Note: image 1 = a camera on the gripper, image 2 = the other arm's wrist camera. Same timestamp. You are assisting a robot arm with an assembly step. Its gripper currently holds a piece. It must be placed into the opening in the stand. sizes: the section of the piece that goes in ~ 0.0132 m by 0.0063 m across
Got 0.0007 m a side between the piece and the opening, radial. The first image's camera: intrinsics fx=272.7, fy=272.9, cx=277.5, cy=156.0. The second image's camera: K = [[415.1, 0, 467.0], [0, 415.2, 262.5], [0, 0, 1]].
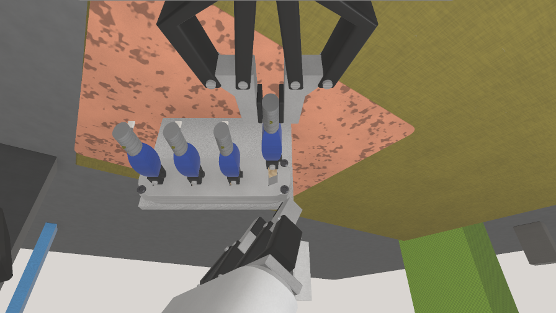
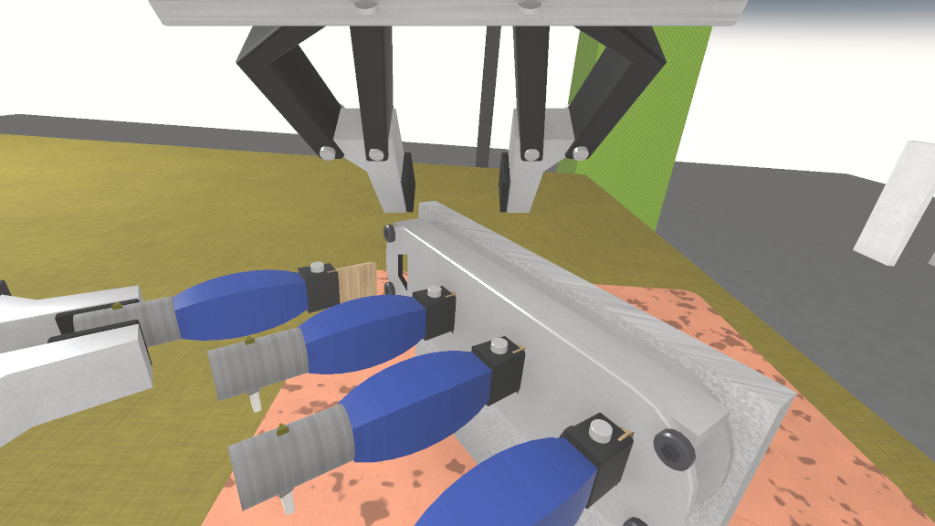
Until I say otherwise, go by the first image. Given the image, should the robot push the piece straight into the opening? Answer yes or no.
Yes. It's lined up and straight, so push it straight in.
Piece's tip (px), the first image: (272, 170)
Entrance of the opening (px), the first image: (273, 177)
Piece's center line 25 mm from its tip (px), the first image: (272, 154)
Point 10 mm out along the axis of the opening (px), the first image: (272, 171)
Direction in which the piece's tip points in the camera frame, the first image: [0.00, 0.52, 0.86]
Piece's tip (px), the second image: (373, 275)
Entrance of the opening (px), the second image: (402, 269)
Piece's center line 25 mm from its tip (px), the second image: (301, 291)
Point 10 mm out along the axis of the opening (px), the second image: (377, 274)
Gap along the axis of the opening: 11.6 mm
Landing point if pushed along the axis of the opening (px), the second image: (402, 269)
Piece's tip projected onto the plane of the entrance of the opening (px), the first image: (273, 177)
